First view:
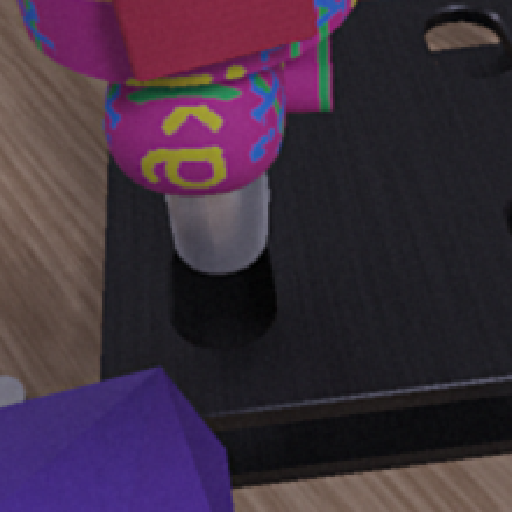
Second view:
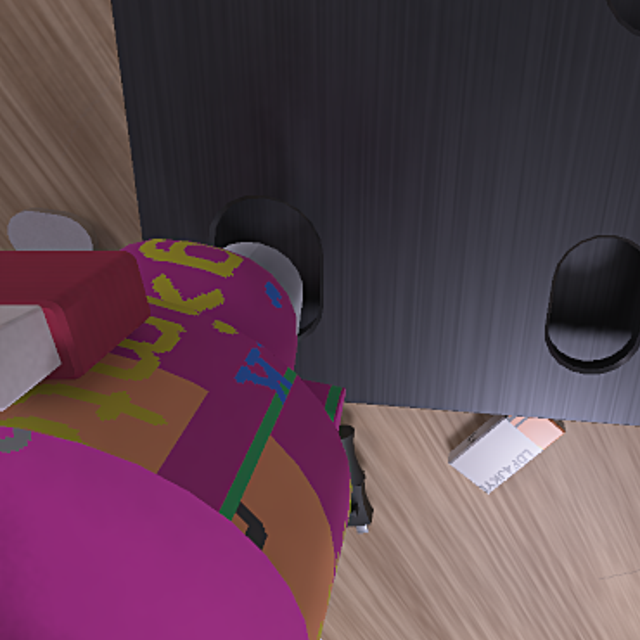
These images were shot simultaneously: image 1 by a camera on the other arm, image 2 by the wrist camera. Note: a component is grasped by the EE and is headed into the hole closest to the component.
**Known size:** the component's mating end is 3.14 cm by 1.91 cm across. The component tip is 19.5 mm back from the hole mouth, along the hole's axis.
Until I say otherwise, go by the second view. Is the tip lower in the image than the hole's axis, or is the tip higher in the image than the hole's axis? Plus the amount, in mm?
0 mm
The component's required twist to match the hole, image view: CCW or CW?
CCW
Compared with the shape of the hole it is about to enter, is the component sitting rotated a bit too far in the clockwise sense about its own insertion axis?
Yes
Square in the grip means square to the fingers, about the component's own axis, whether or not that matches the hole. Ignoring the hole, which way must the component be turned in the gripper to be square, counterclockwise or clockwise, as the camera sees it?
It must be turned counterclockwise in the gripper.
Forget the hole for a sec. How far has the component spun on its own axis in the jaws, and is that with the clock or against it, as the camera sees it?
16 degrees with the clock
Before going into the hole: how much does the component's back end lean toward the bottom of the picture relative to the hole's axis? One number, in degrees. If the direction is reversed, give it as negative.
0
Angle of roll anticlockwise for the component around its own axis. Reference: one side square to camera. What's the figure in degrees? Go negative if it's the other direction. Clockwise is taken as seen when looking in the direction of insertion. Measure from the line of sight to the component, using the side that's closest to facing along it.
22
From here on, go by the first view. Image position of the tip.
(223, 219)
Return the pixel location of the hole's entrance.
(222, 280)
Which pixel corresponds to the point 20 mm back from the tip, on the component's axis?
(213, 149)
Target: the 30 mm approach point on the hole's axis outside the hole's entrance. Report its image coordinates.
(208, 185)
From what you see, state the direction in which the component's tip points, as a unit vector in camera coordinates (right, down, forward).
[0.09, 0.77, 0.64]
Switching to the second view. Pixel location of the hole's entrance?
(267, 274)
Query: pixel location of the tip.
(254, 310)
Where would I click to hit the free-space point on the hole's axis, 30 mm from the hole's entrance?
(229, 330)
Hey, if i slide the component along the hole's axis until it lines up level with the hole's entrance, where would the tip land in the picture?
(277, 275)
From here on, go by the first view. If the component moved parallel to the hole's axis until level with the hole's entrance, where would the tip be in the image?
(231, 279)
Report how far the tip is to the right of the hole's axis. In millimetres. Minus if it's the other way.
2
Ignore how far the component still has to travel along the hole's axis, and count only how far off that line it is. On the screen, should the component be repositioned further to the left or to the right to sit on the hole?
It should be repositioned further to the left.
